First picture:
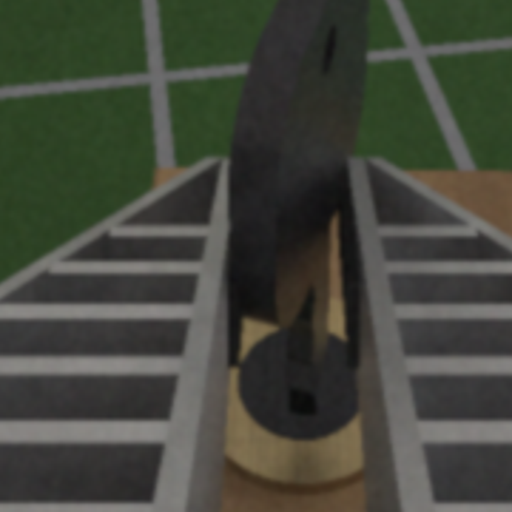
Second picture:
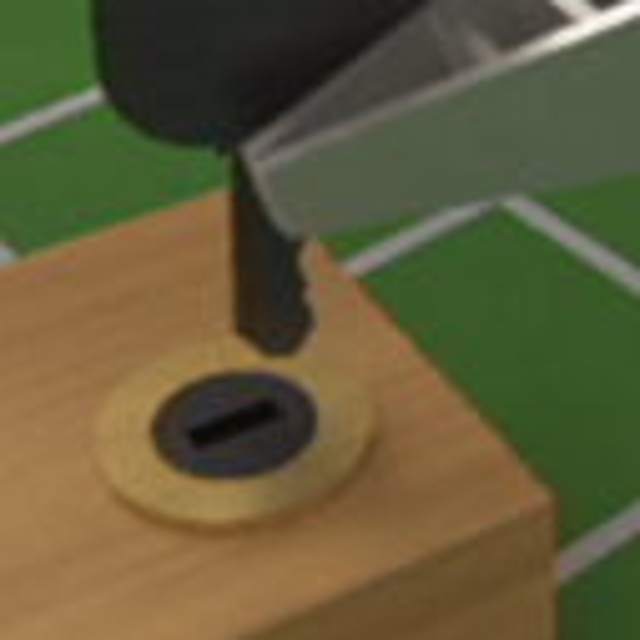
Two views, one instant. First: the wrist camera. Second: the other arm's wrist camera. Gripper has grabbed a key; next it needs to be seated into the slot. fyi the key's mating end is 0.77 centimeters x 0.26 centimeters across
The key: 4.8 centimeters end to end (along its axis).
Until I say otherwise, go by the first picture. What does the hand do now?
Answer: Swing the key's back end 3 degrees away from the camera, pivoting on its tip. Turn it 17 degrees counterclockwise, as seen from its back end. Shift the key 4.5 mm away from the camera. Then slide it straight in.

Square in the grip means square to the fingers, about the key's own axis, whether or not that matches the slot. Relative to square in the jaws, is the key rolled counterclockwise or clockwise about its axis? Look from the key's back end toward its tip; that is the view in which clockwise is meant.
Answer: Clockwise

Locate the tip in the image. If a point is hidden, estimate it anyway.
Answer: [305, 381]

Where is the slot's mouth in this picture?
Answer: [302, 380]

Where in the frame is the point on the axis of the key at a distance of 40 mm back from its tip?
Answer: [307, 73]

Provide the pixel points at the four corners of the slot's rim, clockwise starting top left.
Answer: [288, 348], [315, 348], [316, 415], [288, 414]

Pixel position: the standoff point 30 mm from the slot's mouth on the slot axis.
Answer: [307, 163]

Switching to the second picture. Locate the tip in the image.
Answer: [279, 347]

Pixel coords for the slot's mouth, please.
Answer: [234, 424]

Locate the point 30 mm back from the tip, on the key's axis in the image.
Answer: [278, 26]

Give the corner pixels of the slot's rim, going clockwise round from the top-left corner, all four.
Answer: [182, 431], [270, 397], [286, 416], [197, 451]

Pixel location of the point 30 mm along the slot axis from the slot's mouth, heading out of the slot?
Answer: [207, 113]

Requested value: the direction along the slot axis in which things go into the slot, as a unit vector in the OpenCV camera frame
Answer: [0.00, 0.87, 0.49]

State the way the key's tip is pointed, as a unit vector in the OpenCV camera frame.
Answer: [-0.05, 0.88, 0.47]

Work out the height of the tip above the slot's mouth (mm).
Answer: 5.8 mm

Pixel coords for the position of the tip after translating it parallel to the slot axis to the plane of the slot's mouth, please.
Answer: [283, 403]

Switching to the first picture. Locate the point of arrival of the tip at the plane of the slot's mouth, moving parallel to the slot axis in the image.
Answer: [303, 419]

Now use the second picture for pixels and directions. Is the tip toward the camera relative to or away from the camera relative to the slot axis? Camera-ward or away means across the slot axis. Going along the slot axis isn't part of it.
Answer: Away
